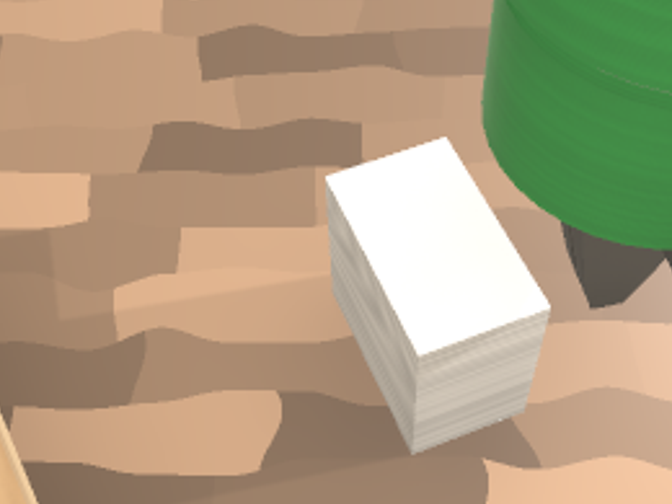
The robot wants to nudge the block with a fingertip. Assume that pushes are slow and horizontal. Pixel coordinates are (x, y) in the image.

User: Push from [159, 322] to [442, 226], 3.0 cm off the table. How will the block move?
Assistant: It slides, and turns clockwise by about 50° (seen from above).

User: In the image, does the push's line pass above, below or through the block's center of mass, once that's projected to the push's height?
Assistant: Above it

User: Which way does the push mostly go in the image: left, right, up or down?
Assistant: right
